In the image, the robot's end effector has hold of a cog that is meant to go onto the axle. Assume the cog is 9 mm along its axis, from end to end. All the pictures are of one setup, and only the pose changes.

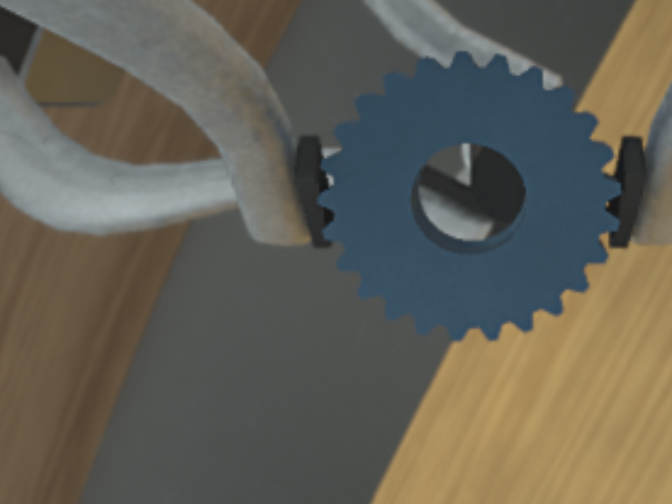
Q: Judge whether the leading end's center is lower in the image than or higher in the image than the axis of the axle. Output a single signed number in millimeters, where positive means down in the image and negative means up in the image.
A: -0.1
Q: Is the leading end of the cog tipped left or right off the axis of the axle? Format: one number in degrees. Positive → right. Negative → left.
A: 2
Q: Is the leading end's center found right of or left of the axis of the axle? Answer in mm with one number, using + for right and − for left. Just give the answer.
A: -5.5

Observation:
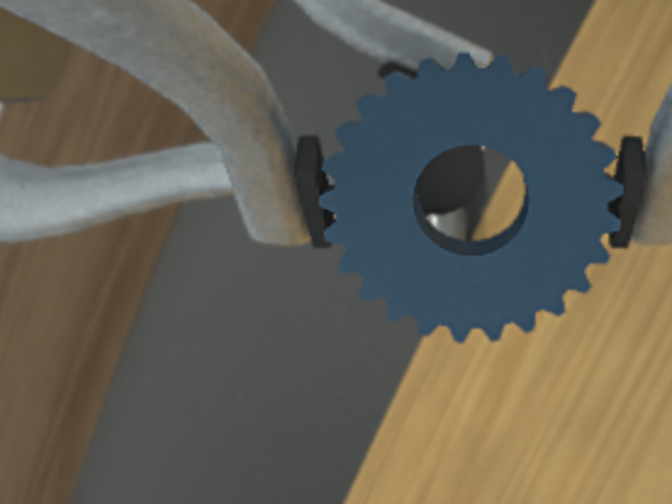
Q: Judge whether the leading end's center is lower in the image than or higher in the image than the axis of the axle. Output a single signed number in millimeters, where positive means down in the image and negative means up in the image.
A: 2.1
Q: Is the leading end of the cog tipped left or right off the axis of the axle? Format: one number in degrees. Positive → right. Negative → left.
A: 0
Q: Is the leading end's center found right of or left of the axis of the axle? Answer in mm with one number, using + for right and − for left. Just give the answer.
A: 4.3
